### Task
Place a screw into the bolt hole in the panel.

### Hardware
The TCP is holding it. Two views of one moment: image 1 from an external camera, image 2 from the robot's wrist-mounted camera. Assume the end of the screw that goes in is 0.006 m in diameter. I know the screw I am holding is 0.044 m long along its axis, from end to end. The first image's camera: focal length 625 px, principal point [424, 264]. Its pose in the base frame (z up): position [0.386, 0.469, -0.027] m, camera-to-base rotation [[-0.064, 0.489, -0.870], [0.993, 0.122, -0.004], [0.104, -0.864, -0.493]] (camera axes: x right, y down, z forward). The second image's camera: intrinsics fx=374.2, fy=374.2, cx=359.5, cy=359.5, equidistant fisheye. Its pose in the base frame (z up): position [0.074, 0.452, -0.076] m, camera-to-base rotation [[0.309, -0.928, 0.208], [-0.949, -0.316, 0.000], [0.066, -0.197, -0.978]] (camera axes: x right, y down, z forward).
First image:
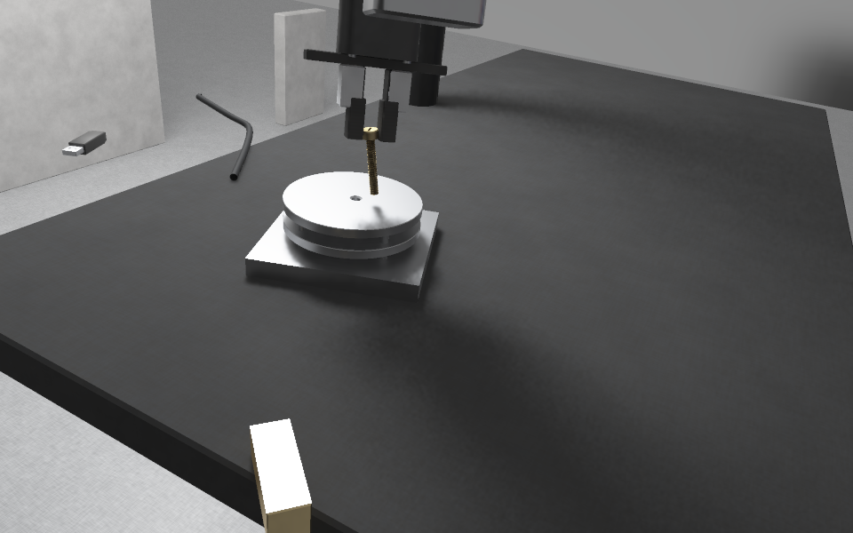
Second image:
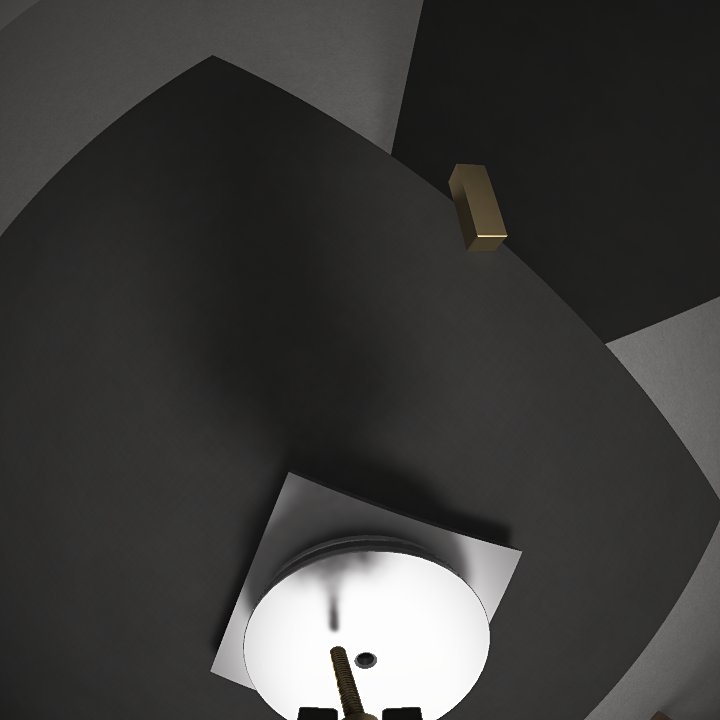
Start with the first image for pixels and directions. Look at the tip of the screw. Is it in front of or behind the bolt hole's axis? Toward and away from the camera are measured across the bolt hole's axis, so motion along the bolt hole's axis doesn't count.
In front

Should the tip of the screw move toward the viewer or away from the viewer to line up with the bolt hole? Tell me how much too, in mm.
7.5 mm away

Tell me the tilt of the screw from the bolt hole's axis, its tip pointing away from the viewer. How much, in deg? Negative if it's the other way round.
-2

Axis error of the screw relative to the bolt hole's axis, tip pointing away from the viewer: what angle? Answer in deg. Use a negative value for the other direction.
-2

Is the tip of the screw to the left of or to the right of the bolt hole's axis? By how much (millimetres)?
12.1 mm right

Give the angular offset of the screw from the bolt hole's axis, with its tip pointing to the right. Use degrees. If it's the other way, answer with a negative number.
8

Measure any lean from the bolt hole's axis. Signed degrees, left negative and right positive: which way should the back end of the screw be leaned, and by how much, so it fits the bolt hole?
+8°
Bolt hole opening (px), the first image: [356, 198]
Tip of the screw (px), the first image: [374, 193]
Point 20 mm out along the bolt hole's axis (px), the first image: [357, 170]
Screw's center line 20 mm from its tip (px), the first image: [372, 165]
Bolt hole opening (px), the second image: [365, 660]
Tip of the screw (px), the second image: [337, 651]
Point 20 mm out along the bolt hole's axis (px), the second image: [370, 690]
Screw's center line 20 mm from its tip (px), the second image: [346, 686]
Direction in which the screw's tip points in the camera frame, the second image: [-0.19, 0.14, 0.97]
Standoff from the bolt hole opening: 7.5 mm
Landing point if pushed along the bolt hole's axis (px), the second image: [337, 641]
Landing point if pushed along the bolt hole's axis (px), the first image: [373, 203]

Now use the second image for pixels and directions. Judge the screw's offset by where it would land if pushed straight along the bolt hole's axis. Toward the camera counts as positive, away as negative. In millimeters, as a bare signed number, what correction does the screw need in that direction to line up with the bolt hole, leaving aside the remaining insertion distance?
-10.3

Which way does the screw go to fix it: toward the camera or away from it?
Away from the camera, 10.3 mm.
